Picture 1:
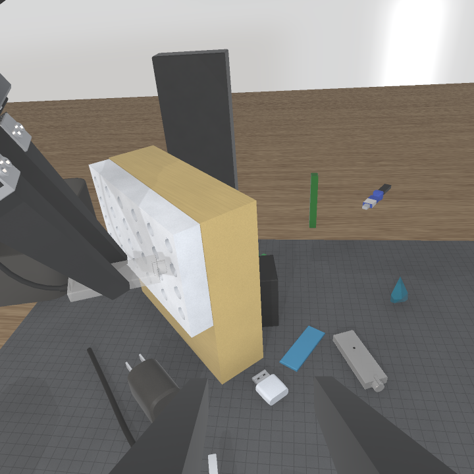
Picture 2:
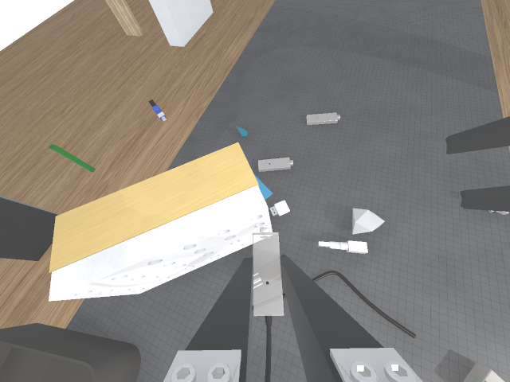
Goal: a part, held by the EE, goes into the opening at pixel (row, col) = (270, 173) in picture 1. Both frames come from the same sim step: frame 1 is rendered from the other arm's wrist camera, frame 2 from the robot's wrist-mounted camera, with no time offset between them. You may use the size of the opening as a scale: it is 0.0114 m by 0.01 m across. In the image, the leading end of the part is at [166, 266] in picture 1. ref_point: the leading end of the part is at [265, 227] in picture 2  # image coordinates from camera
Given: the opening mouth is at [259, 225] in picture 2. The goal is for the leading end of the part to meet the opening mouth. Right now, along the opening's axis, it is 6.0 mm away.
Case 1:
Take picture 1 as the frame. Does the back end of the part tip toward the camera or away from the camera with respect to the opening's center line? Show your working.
If it were straight, the part would be seen about 73° from end-on
It's seen about 91° from end-on
Its back end leans 91 - 73 = 18° away from the camera, so its tip points toward the camera
Answer: away
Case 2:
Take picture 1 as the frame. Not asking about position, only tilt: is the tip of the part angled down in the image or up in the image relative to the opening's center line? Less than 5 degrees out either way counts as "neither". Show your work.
Tip at [166, 266]
50 mm back along its center line: [88, 283]
If it were straight, that would be at [92, 299]
The difference has a component of 17.4 px up in the image
At about 1.61 px/mm, that's 17.4 / 1.61 = 10.8 mm
Its back end leans asin(10.8 / 50) = 12° that way, so its tip points down in the image
Answer: down
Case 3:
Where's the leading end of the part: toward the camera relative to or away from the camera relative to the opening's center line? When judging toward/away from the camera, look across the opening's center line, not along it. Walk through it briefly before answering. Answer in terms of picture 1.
Picture 1: tip at [166, 266], opening at [173, 270]
Picture 2: tip at [265, 227], opening at [259, 225]
Let g be the gap along the axis, d the offset away from picture 1's camera, and s the offset downward in picture 1
s ≈ -4.5 mm
In picture 1 it looks 3.3 mm out along the axis: 0.95 g + 0.31 d = 3.3
In picture 2 it looks 3.5 mm across the axis (right is positive): -0.8 d + 0.6 s = 3.5
Solving: g = 6.0 mm, d = -7.7 mm
Answer: toward
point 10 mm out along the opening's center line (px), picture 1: [160, 276]
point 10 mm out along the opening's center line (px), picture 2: [264, 235]
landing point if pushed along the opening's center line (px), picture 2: [262, 220]
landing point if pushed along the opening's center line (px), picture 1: [173, 262]
